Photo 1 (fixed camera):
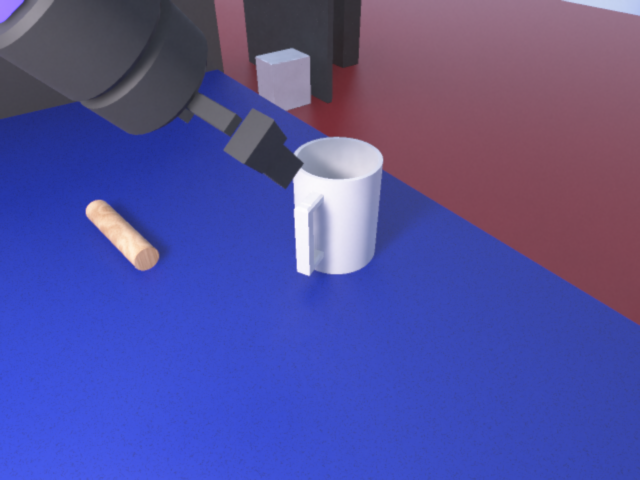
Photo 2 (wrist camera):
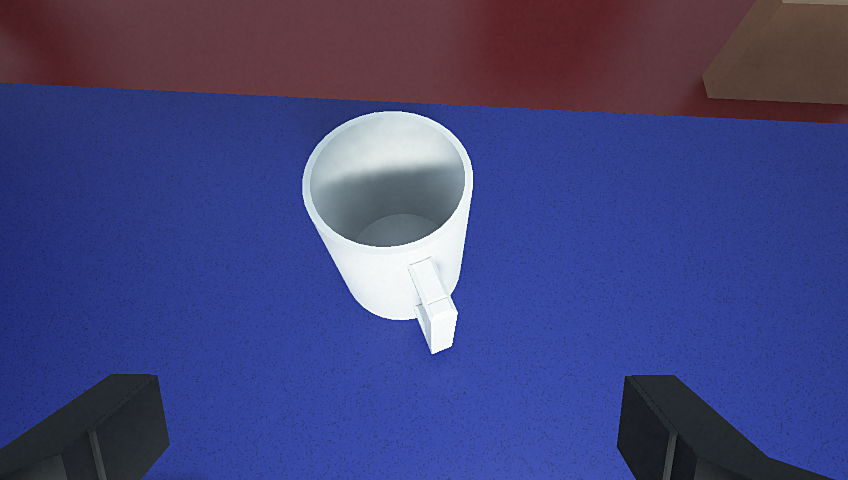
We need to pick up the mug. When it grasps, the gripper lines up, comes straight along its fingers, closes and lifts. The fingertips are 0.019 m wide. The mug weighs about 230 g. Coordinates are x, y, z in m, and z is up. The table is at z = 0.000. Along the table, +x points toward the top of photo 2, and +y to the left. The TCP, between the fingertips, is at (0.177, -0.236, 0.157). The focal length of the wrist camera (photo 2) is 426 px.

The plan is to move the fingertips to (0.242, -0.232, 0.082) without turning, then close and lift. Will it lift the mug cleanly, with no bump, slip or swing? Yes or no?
Yes

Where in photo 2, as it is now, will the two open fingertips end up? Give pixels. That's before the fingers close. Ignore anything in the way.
(287, 270) and (517, 269)

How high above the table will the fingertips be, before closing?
0.082 m
